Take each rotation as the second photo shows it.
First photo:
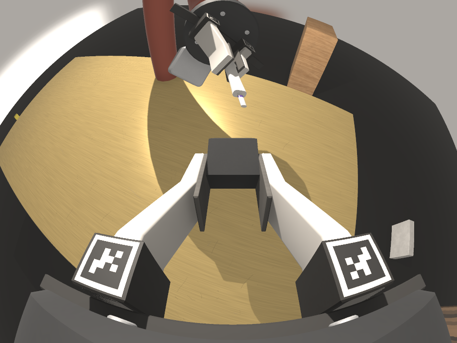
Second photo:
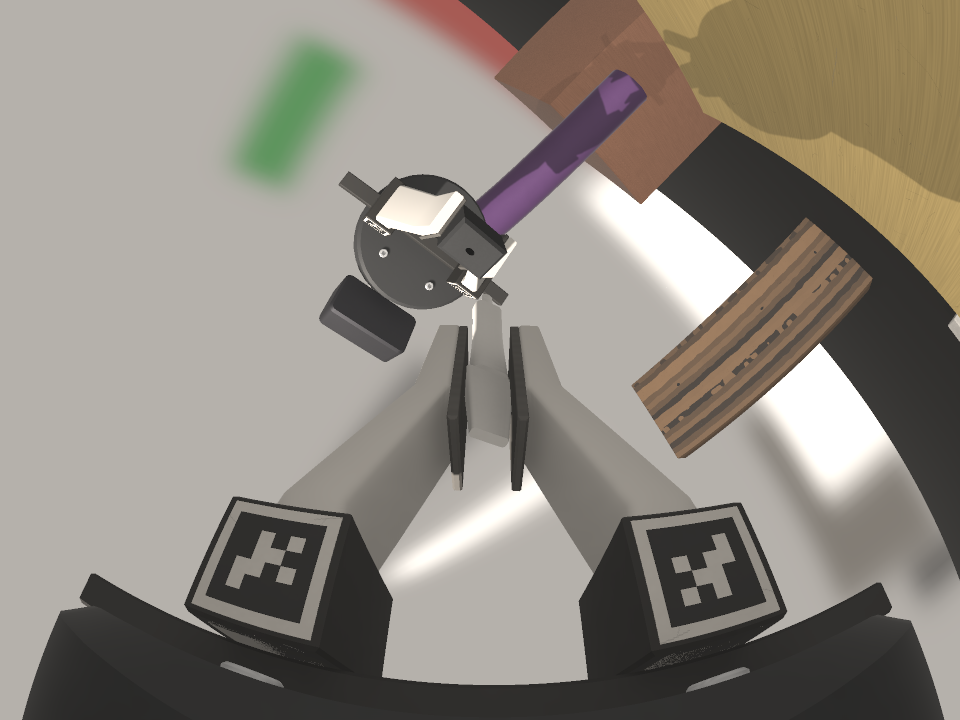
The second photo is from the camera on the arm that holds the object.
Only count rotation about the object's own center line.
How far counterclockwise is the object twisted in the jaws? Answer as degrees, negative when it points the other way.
-24

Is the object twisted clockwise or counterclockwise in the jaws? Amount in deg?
clockwise, 24 deg
